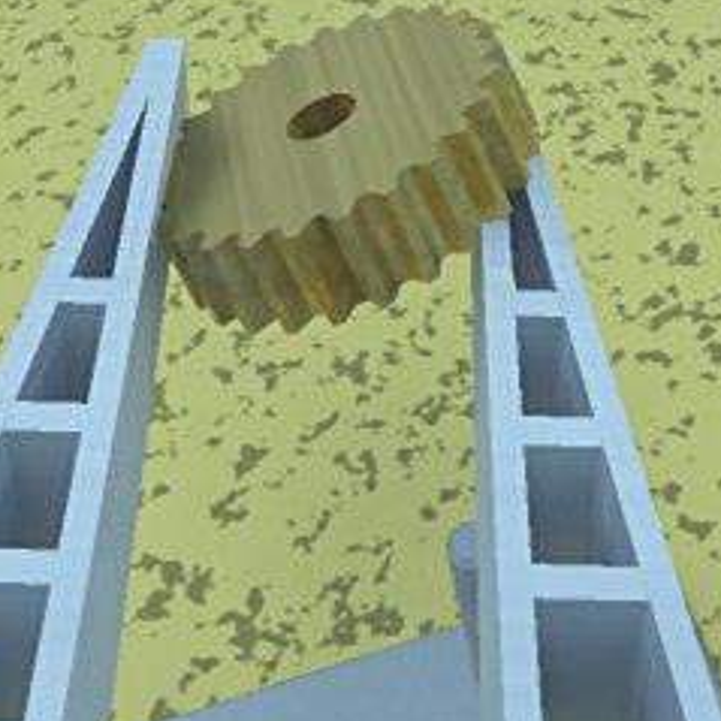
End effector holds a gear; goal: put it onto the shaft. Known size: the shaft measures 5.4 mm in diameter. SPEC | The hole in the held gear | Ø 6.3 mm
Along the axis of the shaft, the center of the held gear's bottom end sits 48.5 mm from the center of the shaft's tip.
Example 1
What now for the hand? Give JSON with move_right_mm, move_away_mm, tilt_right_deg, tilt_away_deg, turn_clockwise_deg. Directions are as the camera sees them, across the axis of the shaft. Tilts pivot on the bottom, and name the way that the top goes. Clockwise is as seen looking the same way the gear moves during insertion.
{"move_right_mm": 3.0, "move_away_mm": 1.7, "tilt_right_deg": 12, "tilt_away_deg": -12, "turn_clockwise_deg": 0}
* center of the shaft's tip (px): (471, 540)
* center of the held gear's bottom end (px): (361, 197)
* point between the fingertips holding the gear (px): (328, 81)
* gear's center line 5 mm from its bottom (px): (337, 150)
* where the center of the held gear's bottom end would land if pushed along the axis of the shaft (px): (445, 563)
